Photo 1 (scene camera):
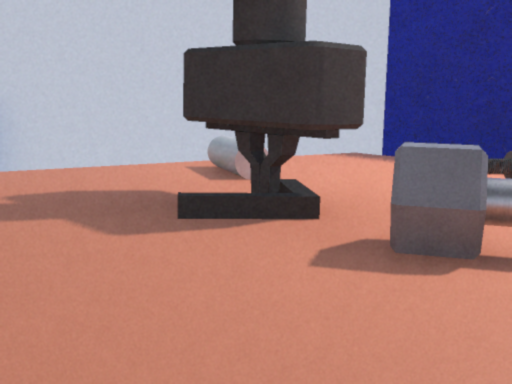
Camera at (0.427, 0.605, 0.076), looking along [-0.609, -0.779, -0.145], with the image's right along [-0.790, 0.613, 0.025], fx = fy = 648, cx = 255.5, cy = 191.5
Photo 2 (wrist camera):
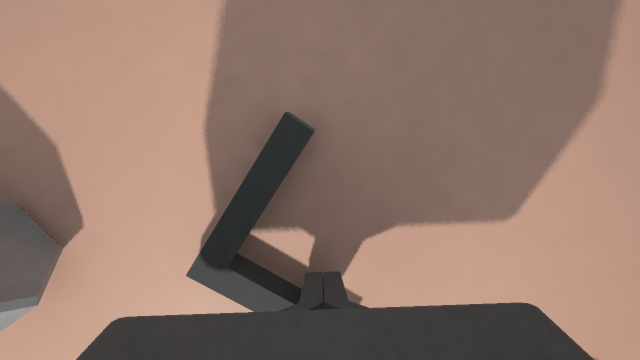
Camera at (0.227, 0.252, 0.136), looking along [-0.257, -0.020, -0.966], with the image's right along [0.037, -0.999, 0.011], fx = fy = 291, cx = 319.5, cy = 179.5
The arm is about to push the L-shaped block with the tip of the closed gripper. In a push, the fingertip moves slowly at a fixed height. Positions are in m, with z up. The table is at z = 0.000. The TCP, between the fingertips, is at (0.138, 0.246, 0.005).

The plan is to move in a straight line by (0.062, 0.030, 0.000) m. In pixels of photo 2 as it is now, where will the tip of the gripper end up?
(262, 160)

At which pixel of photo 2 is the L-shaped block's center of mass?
(267, 251)

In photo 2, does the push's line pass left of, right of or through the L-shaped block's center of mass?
Right of it

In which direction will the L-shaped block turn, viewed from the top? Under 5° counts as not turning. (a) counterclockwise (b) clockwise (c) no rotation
a
